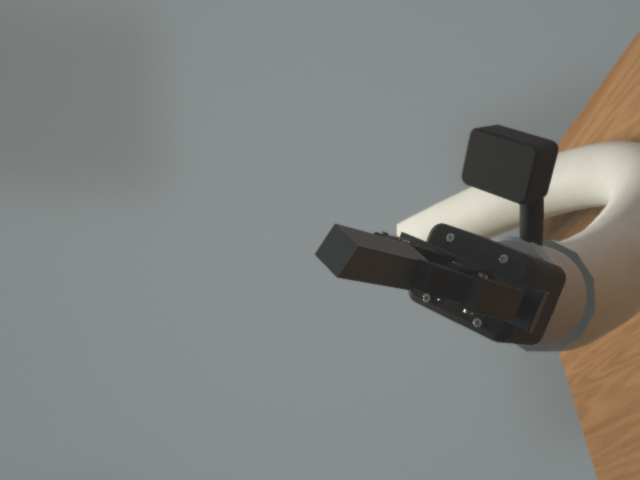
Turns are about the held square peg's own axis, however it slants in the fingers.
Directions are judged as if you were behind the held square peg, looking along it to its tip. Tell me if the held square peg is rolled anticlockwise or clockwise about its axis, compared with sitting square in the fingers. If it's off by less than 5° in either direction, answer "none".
anticlockwise
